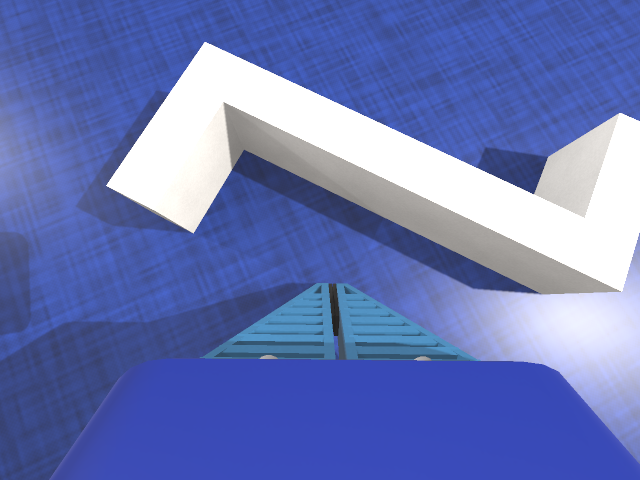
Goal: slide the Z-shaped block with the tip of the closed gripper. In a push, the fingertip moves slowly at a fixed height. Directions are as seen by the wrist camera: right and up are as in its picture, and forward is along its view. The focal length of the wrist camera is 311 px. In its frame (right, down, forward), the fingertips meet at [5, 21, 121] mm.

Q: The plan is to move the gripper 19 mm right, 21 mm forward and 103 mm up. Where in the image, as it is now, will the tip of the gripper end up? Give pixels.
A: [371, 59]

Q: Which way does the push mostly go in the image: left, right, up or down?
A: up

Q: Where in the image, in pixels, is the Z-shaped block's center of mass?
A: [387, 178]

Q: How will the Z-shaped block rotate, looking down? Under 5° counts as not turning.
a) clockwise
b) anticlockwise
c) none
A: a
